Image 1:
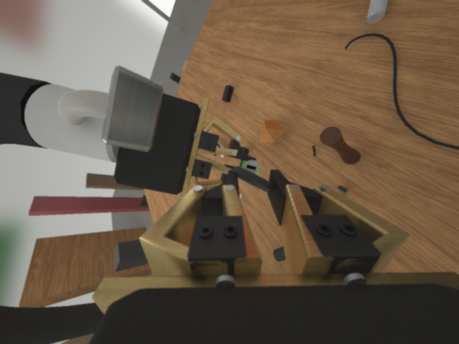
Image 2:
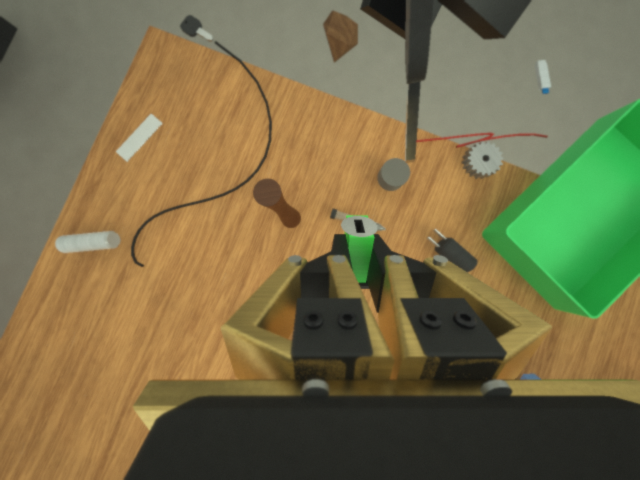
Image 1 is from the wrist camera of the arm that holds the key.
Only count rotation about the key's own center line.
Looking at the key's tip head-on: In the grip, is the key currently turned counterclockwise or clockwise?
Counterclockwise
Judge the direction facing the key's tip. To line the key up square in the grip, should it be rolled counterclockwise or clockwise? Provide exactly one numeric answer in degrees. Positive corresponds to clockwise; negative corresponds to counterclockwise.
+29
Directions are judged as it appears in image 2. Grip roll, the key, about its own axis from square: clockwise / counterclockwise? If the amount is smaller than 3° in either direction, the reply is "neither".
Clockwise
